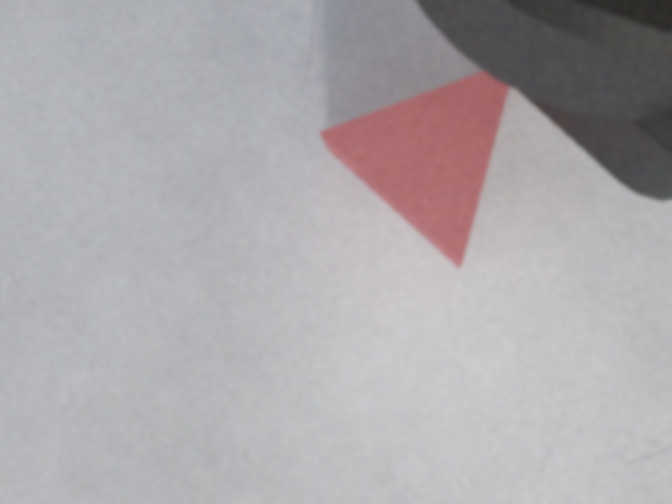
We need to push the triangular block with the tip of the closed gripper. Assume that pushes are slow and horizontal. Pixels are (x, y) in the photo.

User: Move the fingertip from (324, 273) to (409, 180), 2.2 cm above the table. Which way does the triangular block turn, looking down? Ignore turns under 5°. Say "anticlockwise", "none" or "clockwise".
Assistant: none
